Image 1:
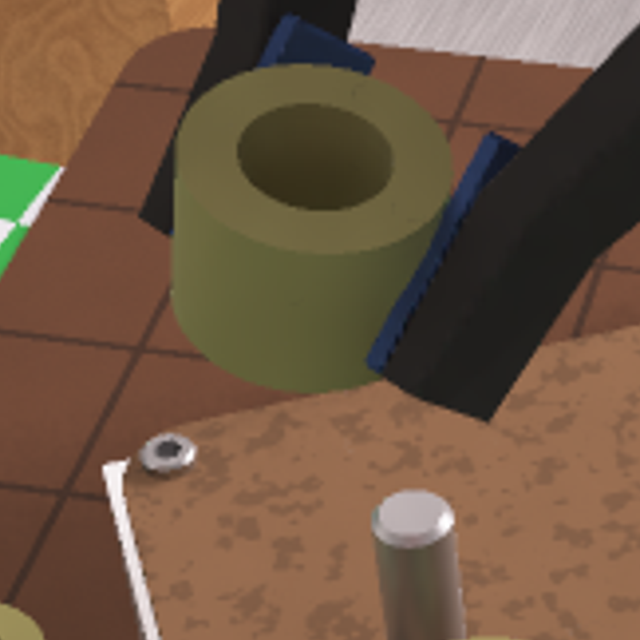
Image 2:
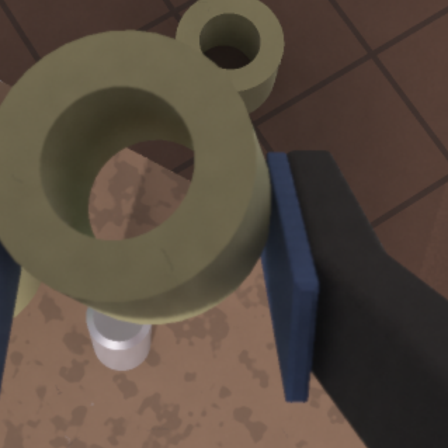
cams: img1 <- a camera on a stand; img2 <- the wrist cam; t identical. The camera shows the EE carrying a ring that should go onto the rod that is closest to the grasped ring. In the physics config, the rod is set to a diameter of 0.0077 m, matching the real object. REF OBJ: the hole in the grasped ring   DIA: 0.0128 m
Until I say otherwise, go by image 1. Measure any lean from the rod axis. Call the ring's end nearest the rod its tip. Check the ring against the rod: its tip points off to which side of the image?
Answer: Left
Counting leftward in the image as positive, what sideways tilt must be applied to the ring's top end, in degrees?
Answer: 9°
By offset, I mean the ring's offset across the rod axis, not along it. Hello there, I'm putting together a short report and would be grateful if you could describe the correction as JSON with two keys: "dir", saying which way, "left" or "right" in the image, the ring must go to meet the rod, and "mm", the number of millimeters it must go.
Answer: {"dir": "right", "mm": 7}
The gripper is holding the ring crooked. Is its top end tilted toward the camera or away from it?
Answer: toward
